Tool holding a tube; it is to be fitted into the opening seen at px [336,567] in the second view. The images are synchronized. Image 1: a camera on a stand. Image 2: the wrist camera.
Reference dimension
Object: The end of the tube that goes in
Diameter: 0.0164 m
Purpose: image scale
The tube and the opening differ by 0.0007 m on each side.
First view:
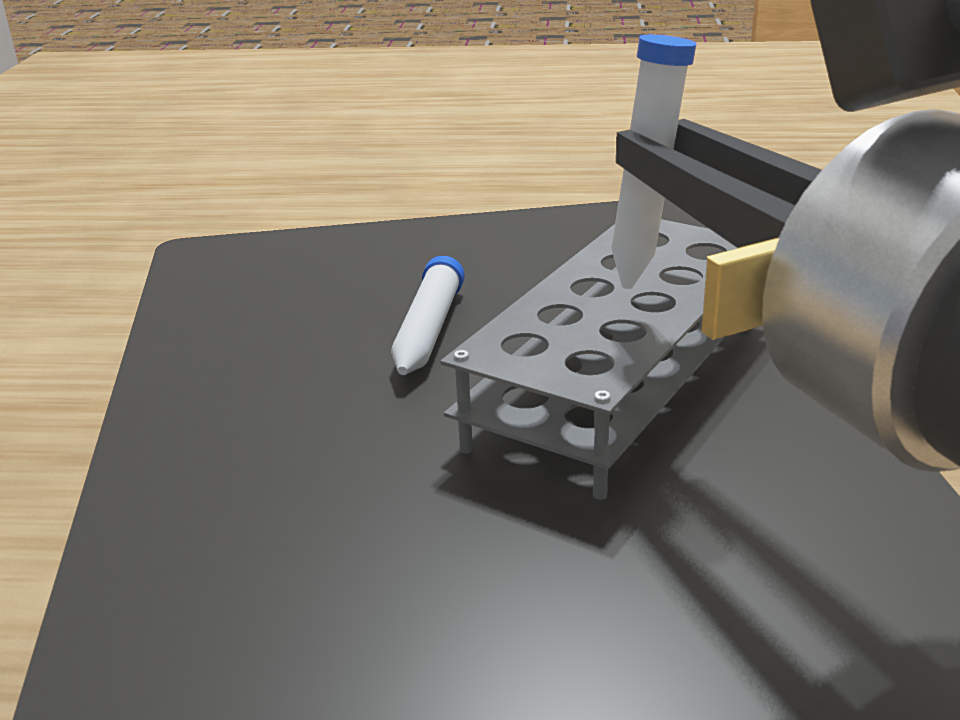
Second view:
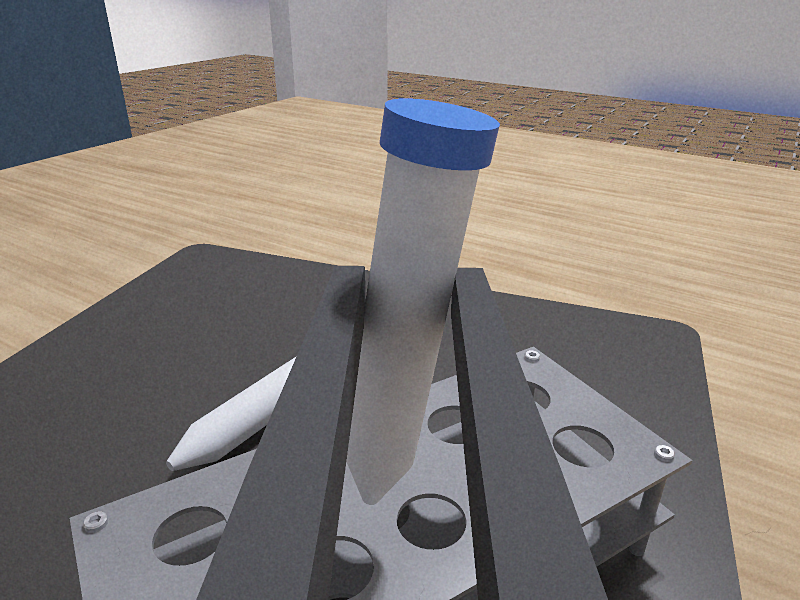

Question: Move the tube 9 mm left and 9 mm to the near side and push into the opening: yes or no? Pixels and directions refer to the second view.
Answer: No. Swing the tube's top 8 deg left, pivoting on its bottom. Then make that move, and push it straight in.
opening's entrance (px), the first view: (622, 330)
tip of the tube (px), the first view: (627, 287)
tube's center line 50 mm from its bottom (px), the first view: (648, 158)
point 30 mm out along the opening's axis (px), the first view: (625, 257)
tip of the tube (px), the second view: (370, 498)
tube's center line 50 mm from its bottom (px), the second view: (403, 321)
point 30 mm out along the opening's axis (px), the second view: (329, 473)
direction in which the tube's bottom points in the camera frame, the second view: [-0.16, 0.87, 0.47]
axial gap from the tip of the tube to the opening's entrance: 12 mm
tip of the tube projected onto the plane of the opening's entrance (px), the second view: (371, 532)
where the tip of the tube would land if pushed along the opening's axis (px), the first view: (626, 315)
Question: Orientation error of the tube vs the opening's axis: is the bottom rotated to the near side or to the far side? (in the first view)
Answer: near side
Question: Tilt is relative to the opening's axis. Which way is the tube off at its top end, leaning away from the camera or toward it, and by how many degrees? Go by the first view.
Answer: Away from the camera, 5°
